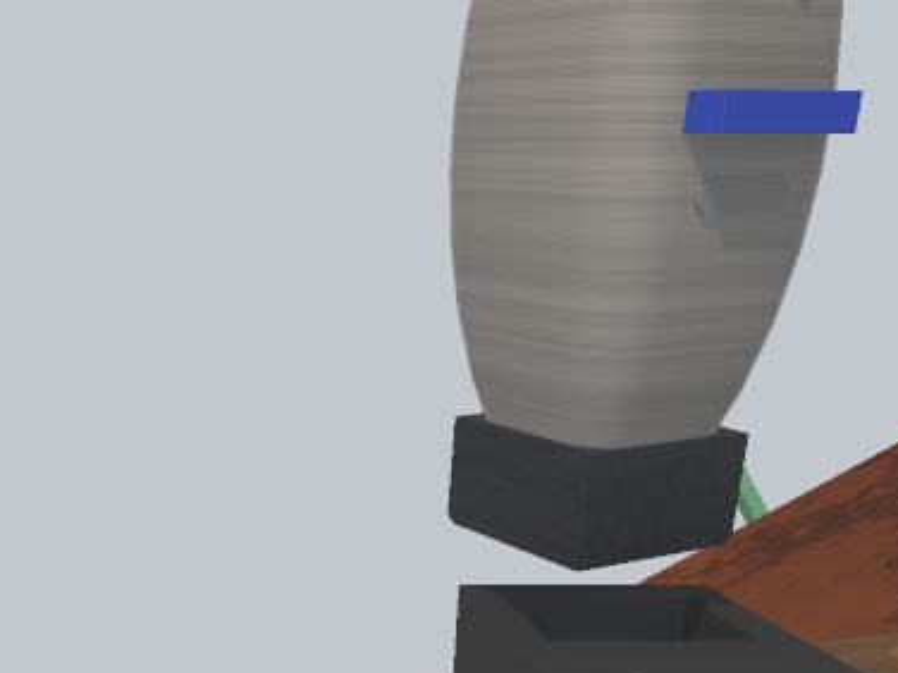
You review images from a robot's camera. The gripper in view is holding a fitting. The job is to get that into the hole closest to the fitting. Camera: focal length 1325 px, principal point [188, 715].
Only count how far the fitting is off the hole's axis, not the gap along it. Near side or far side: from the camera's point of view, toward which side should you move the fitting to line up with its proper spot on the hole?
Near side

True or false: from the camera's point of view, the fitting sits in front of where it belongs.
False

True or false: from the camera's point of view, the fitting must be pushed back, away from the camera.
False

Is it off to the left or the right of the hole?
left

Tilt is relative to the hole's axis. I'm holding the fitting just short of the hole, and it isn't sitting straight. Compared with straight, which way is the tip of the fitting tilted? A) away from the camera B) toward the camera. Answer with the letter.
A

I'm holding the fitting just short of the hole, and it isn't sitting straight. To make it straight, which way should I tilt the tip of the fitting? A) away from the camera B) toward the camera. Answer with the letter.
B

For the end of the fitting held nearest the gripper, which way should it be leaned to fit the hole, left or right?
left

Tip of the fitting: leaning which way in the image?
Left
